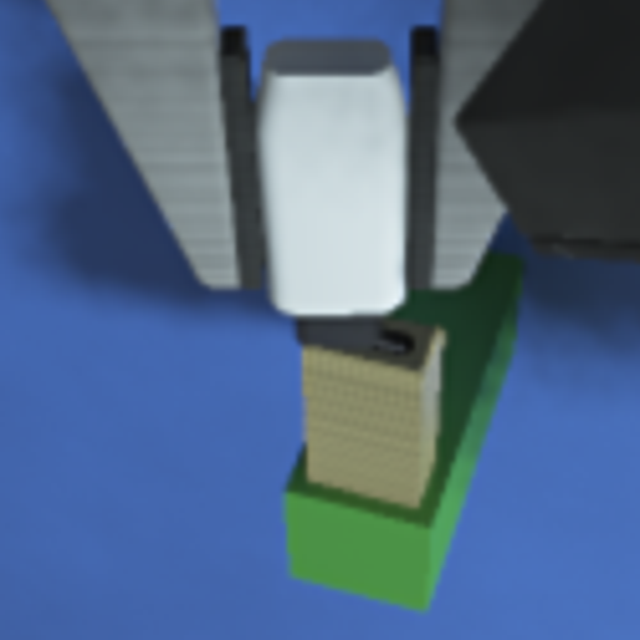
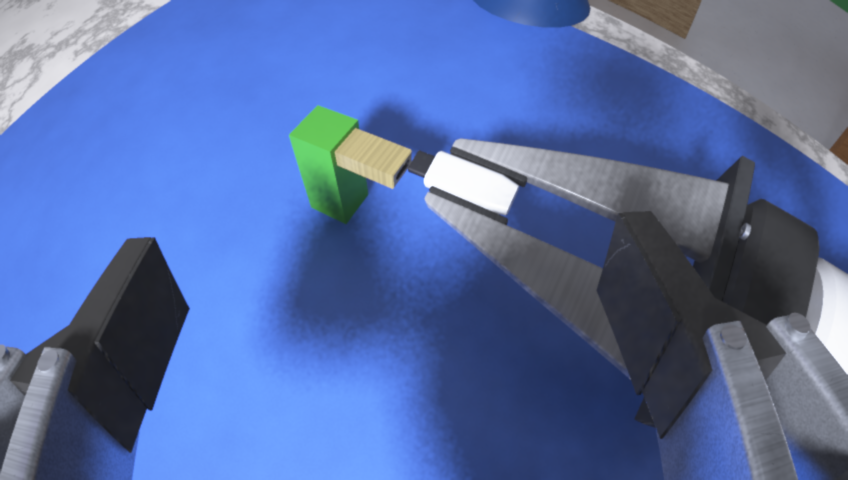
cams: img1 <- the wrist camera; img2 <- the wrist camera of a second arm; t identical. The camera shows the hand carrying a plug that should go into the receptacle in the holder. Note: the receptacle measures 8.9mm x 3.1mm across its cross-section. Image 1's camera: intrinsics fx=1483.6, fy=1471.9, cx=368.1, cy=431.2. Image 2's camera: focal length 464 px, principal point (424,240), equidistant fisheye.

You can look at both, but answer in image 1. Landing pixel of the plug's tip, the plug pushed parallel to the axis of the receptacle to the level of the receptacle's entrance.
(338,357)
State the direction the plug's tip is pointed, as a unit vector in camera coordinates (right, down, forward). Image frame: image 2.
[-0.88, -0.39, 0.27]
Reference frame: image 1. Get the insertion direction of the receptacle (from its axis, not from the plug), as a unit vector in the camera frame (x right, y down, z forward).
[0.00, 0.61, 0.79]
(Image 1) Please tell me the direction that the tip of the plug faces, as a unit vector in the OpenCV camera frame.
[0.01, 0.59, 0.81]
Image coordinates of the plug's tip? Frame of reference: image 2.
(413,160)
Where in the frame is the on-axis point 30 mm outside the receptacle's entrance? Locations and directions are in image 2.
(486,204)
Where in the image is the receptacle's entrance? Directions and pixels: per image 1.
(372,337)
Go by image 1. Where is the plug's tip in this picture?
(338,339)
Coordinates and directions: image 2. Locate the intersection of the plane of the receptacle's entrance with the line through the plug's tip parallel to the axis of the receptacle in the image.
(406,157)
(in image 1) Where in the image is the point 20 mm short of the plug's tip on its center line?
(332,191)
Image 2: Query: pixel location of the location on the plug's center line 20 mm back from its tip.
(469,182)
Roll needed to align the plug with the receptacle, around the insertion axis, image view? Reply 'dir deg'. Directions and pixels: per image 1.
cw 17
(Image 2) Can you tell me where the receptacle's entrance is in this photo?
(402,169)
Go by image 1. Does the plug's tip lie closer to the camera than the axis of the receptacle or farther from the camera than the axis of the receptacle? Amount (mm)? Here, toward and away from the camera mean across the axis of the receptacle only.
2.7 mm closer
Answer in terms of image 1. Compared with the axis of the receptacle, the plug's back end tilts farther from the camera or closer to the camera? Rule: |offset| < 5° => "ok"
ok
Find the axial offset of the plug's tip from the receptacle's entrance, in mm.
2.7
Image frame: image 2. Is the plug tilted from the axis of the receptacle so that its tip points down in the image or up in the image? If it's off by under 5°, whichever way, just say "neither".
neither
